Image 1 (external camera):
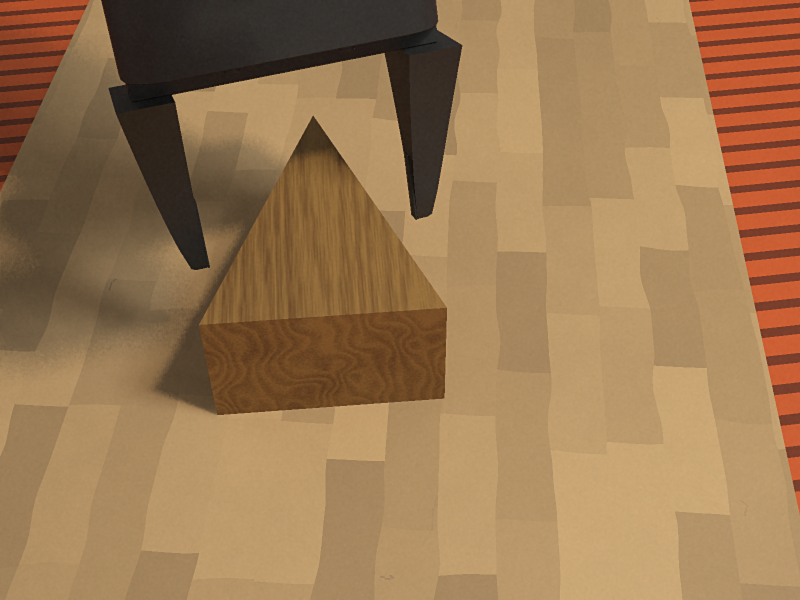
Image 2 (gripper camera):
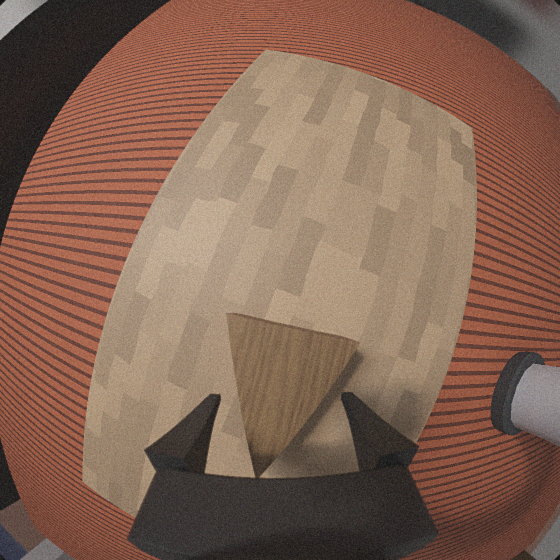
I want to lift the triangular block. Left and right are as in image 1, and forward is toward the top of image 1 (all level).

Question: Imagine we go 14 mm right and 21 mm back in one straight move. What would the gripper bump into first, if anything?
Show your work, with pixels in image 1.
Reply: Path of the gripper's tip: (313, 240) to (354, 285)
Height above the table: 35 mm to 35 mm
After 13 mm, a finger hits the triangular block at (228, 291).
Answer: The triangular block
